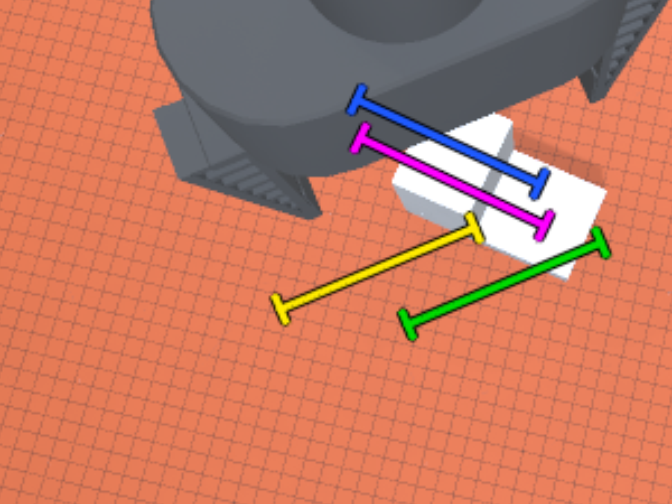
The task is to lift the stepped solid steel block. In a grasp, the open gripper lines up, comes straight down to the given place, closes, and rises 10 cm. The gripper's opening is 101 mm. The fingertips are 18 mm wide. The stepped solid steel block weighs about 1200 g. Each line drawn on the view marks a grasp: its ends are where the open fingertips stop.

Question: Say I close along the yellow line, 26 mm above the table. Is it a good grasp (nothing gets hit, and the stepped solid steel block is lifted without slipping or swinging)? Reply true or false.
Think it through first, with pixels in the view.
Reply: Open fingertips: [280, 309] and [474, 227]
Way in: a finger hits the stepped solid steel block at [470, 210].
Answer: false
